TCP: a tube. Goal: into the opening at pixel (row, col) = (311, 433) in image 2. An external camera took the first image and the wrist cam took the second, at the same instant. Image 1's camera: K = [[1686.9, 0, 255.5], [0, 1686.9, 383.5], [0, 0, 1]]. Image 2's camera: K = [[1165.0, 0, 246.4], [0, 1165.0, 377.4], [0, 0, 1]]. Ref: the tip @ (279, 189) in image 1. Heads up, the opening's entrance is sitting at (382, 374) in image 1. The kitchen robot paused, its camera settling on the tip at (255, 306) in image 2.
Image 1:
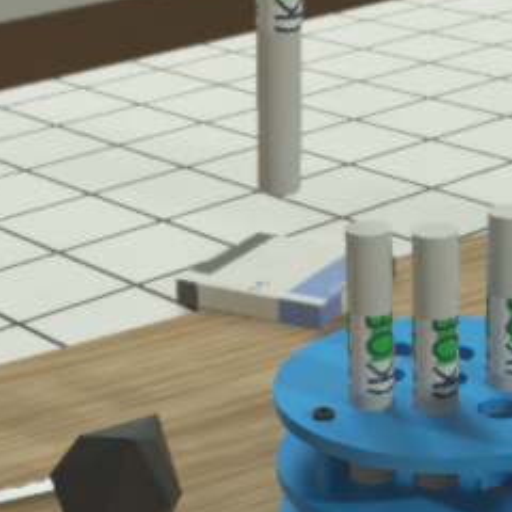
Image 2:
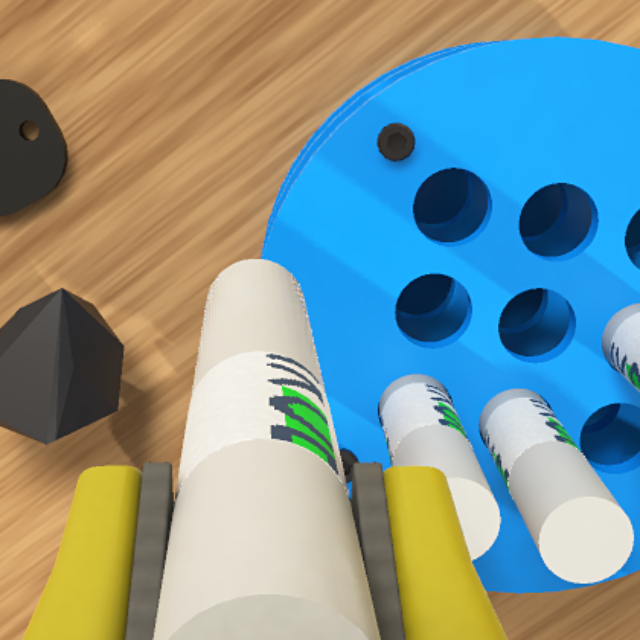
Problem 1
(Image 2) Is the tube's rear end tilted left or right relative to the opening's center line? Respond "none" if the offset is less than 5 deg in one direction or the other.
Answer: none
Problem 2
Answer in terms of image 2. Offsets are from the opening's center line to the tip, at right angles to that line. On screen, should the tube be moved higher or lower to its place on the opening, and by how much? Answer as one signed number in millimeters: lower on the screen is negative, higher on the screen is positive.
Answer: -11.4 mm
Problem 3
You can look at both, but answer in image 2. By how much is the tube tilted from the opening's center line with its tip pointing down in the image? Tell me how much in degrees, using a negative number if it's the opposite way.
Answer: -1
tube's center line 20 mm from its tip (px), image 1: (279, 119)
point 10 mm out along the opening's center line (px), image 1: (381, 342)
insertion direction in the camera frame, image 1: [0.05, 0.91, 0.41]
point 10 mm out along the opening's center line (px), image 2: (440, 324)
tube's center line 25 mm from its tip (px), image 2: (257, 359)
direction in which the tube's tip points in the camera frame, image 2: [0.00, -0.28, 0.96]
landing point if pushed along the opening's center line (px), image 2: (265, 242)
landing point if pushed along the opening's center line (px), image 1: (286, 358)
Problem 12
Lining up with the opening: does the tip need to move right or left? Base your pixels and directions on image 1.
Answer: right
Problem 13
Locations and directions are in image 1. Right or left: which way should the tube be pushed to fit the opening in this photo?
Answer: It should be pushed to the right.
